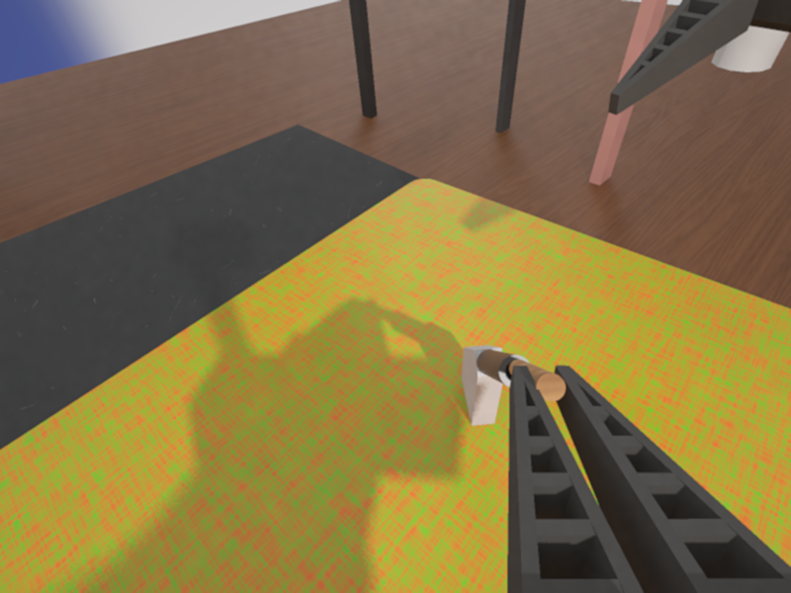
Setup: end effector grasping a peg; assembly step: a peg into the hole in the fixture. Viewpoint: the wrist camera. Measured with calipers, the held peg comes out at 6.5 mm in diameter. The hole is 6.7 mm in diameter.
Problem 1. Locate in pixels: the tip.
(518, 368)
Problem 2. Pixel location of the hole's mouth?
(515, 371)
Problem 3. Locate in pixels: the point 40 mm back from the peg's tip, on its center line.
(543, 383)
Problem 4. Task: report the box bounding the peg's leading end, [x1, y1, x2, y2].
[509, 359, 528, 378]
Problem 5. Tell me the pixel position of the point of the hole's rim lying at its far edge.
(524, 374)
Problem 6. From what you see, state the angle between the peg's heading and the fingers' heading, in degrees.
34.9°
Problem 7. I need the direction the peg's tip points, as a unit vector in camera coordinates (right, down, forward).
[0.14, 0.08, 0.99]
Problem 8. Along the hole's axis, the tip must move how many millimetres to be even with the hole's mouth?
1.7 mm
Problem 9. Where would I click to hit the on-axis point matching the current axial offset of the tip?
(516, 372)
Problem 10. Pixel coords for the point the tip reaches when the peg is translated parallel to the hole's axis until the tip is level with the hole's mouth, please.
(517, 368)
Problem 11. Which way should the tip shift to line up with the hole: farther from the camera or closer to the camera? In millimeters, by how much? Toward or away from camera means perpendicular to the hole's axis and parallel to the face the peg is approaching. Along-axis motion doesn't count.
closer, 0.3 mm
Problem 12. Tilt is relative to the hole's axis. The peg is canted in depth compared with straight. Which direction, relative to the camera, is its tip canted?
Away from the camera
